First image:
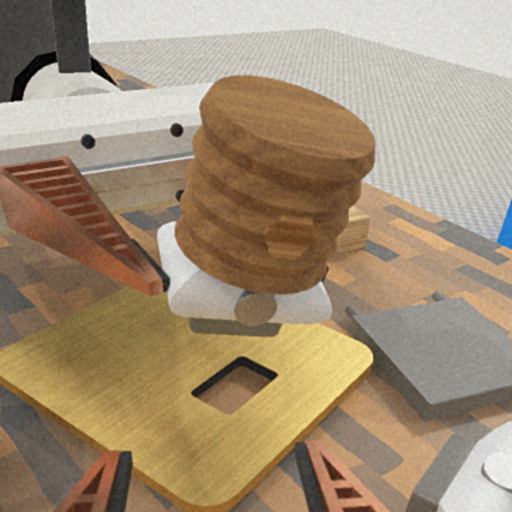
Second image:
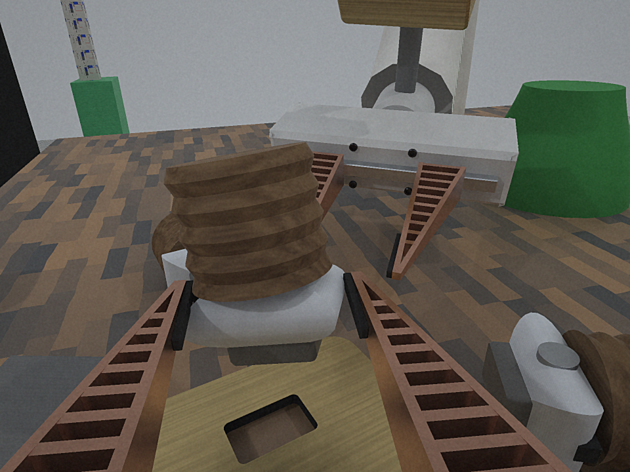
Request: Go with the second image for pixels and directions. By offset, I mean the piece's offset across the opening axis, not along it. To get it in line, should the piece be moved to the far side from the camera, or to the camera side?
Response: To the camera side, 3.1 mm.
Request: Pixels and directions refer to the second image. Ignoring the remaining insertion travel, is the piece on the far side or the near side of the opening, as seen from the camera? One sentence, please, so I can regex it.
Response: It is on the far side.
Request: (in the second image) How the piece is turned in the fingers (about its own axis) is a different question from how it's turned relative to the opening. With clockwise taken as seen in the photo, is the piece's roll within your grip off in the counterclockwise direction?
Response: No
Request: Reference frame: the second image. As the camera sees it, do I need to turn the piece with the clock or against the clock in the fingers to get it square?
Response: against
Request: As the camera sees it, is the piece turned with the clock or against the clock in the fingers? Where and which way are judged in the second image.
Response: with
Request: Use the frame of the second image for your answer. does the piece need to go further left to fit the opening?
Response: yes
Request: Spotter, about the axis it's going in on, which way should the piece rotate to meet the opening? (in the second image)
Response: Counterclockwise
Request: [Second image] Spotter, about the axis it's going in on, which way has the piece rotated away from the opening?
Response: Clockwise
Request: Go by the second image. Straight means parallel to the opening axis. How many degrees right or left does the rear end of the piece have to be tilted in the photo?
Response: 7° right.
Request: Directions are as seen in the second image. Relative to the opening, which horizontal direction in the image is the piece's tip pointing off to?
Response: Right
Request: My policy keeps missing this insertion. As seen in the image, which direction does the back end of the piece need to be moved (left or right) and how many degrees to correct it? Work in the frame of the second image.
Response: Right, 7 degrees
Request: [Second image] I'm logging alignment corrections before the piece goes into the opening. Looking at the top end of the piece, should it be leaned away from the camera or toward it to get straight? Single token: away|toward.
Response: toward
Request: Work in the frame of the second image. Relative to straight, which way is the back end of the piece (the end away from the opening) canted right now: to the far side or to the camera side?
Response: Far side
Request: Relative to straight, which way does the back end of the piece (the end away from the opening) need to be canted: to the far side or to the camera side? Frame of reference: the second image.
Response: Camera side
